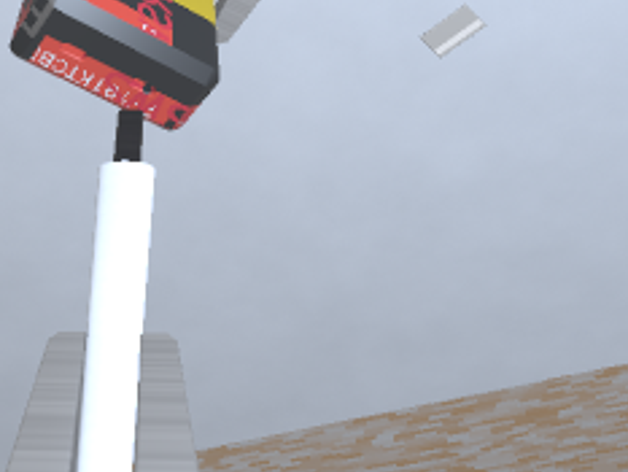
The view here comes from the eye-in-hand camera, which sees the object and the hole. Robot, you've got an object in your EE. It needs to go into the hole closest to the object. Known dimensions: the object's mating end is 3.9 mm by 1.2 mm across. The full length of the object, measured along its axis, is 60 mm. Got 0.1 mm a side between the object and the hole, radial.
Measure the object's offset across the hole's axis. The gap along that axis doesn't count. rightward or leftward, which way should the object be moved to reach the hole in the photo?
rightward
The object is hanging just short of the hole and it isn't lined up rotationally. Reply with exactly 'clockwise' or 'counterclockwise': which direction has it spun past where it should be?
counterclockwise
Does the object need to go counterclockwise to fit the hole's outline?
No
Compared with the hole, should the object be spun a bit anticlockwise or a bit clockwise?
clockwise
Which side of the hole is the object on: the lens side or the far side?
the far side
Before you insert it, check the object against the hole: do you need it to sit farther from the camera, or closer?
Closer
